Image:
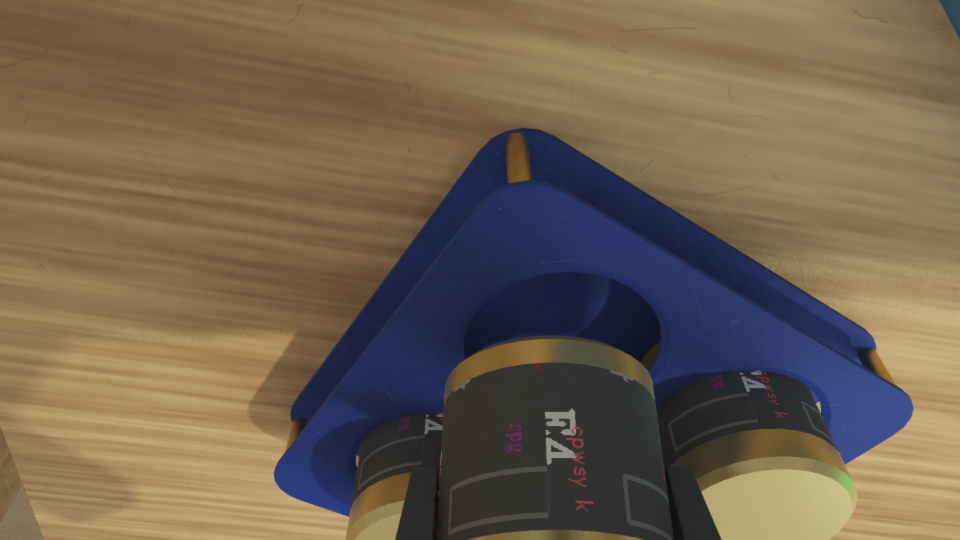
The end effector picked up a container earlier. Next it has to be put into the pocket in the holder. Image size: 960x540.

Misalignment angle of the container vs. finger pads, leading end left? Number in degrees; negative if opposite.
-1

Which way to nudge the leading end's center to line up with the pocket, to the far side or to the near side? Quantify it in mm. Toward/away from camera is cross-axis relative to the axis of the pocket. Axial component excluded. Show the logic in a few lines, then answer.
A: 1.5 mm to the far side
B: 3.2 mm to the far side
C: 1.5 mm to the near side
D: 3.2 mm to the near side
Leading end at [547, 384], pocket at [562, 350]
Gap along the axis ≈ 13.0 mm
Pushed straight in, it lands at [543, 343]
Its miss has a component of 9.3 px to the near side
Scale that way ≈ 2.93 px/mm
Offset = 9.3 / 2.93 = 3.2 mm
Answer: B

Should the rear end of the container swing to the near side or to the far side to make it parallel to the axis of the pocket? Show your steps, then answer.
If it were straight, the container would be seen about 48° from end-on
It's seen about 63° from end-on
Its rear end leans 63 - 48 = 15° to the far side, so its leading end points to the near side
Answer: Near side
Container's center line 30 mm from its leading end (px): [552, 517]
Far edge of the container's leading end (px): [553, 422]
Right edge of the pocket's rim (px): [662, 341]
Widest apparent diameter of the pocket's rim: 199 px
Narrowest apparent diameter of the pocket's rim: 139 px
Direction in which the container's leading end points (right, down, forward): [0.02, -0.81, 0.59]
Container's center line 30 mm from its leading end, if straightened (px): [558, 500]
